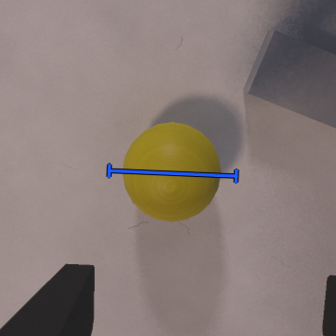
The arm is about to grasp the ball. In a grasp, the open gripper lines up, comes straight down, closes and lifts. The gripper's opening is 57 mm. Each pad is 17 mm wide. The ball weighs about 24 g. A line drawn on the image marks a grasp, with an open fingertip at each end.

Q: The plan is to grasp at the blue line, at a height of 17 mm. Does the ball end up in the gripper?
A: Yes
